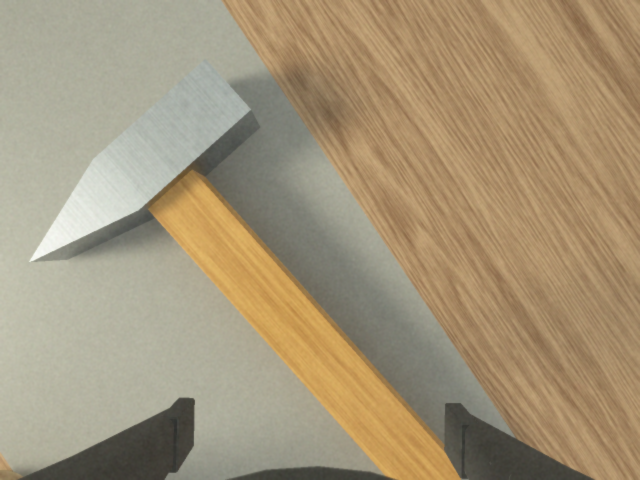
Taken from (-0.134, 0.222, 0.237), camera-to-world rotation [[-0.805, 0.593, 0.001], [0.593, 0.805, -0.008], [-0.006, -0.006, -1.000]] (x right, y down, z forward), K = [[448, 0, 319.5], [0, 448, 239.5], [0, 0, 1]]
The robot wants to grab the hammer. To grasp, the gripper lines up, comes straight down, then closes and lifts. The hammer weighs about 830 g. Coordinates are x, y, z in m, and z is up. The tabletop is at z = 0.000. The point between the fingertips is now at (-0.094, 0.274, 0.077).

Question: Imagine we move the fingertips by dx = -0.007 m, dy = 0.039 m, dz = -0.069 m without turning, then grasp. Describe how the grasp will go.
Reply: It swings in the fingers, since they grip too far from its center of mass.

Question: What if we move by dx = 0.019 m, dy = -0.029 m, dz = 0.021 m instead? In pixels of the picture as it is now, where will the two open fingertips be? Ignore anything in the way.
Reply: (70, 412) and (357, 417)

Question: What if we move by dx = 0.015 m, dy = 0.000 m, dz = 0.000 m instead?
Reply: (161, 446) and (411, 451)

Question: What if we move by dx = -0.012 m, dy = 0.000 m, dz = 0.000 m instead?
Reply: (221, 403) and (471, 408)

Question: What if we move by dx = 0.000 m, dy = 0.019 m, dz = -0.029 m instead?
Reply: (240, 431) and (452, 435)

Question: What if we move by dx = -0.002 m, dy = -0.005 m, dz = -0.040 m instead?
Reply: (218, 373) and (417, 377)

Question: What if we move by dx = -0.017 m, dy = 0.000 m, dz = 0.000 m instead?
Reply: (232, 394) and (481, 399)
